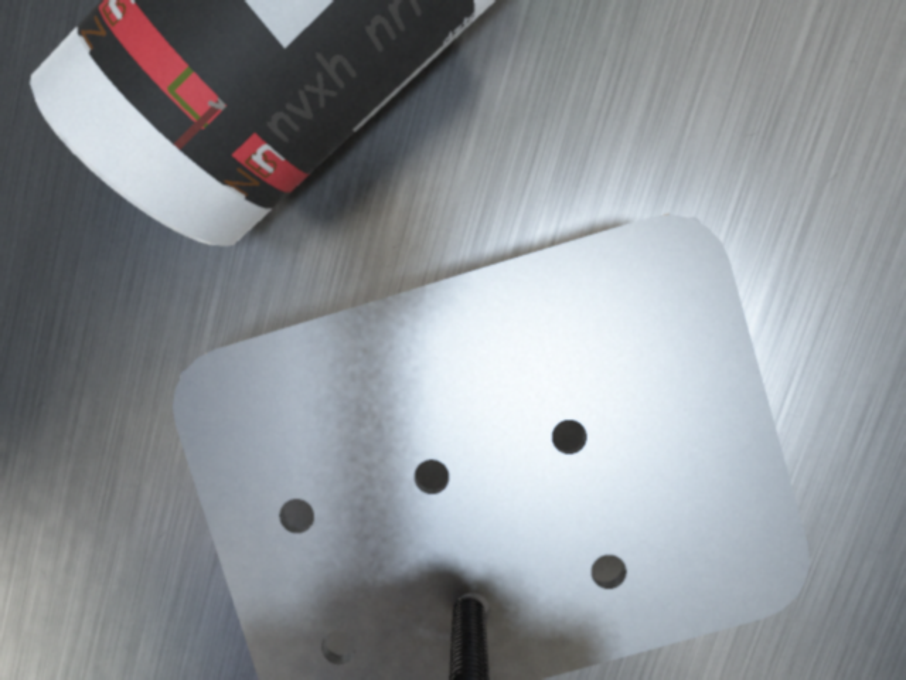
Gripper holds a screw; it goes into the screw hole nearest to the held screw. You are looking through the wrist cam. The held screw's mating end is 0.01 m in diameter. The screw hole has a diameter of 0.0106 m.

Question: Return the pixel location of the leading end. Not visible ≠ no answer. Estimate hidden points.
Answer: [468, 611]
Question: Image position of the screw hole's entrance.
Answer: [472, 610]
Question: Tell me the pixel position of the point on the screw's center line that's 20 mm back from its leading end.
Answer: [469, 661]
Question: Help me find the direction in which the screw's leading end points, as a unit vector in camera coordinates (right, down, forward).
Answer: [0.03, -0.06, 1.00]
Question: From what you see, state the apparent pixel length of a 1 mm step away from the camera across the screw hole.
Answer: 3.3
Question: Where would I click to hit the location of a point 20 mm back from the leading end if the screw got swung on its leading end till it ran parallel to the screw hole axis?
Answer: [470, 660]
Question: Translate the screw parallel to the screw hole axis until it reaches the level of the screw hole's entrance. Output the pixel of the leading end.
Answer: [468, 608]
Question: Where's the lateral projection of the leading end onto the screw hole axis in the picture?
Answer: [472, 613]
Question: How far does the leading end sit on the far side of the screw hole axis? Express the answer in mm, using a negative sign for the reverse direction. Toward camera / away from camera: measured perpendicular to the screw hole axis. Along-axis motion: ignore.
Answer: -0.5
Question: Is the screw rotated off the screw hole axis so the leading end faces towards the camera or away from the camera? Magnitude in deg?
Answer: 0°
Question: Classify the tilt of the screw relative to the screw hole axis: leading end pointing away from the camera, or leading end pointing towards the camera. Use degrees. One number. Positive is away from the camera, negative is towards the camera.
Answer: 0
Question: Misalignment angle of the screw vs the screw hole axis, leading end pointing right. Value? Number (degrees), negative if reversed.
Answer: +1
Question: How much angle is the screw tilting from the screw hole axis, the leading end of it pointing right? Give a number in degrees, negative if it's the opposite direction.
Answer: +1
